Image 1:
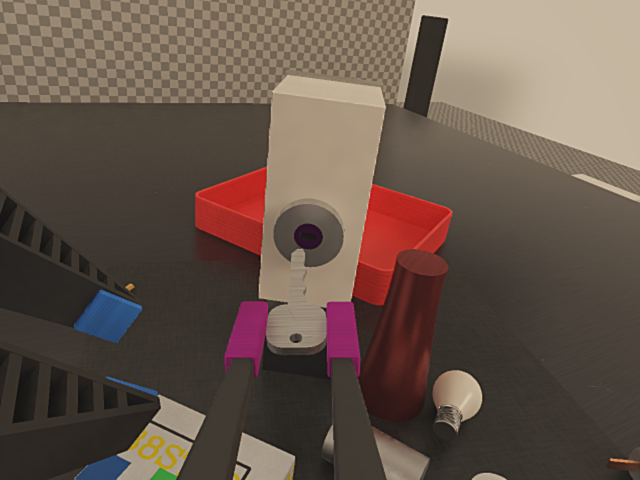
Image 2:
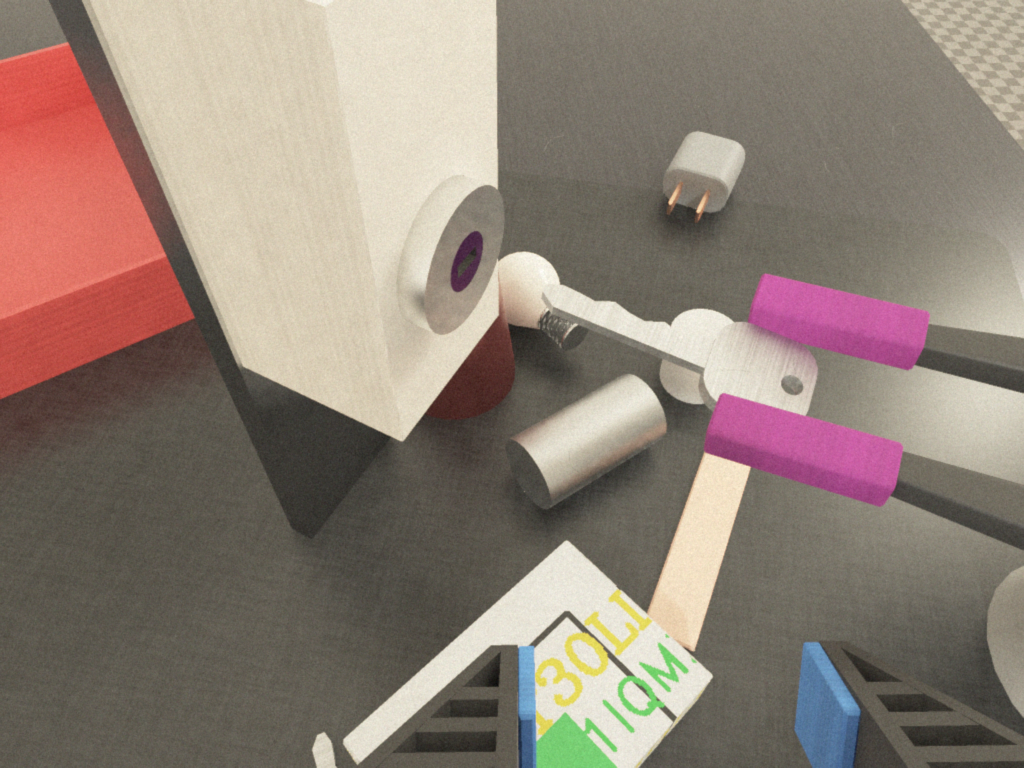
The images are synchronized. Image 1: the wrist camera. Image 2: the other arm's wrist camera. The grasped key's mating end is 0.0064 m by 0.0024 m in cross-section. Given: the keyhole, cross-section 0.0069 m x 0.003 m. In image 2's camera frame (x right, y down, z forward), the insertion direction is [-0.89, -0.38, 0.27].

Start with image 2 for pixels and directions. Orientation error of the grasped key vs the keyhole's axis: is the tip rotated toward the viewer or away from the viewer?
toward

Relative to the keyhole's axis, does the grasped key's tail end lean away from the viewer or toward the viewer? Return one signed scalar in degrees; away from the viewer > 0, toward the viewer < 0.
9

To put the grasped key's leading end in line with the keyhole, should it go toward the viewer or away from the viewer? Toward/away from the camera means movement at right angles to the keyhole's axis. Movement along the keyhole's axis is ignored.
away

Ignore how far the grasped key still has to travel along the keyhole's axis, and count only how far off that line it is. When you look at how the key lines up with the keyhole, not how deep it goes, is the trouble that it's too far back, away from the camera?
No

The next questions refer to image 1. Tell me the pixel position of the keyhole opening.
(308, 236)

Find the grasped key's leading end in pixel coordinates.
(300, 251)

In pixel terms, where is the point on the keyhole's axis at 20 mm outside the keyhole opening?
(303, 260)

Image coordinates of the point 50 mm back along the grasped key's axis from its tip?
(295, 350)

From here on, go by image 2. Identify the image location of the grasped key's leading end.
(543, 290)

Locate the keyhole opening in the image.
(467, 261)

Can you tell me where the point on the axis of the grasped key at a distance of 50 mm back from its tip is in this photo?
(806, 397)

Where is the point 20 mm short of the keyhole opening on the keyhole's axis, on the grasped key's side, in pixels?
(560, 298)

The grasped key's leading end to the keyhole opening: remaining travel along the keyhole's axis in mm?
17.3 mm

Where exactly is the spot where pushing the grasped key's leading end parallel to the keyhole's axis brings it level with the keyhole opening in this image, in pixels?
(461, 259)

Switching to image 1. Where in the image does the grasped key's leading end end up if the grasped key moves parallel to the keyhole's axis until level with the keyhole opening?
(304, 231)

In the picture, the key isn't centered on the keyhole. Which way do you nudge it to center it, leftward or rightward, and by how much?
Rightward, 1.9 mm

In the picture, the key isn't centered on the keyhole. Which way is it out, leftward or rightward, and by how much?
Leftward, 1.9 mm

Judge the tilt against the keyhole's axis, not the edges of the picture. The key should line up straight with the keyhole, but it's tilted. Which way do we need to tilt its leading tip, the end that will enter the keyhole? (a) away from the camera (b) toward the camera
a

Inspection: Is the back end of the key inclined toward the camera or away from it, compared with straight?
The back end is inclined 7° away from the camera.

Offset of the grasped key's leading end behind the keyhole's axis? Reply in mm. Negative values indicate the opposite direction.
-2.0

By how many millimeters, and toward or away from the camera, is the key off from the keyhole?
2.0 mm toward the camera.
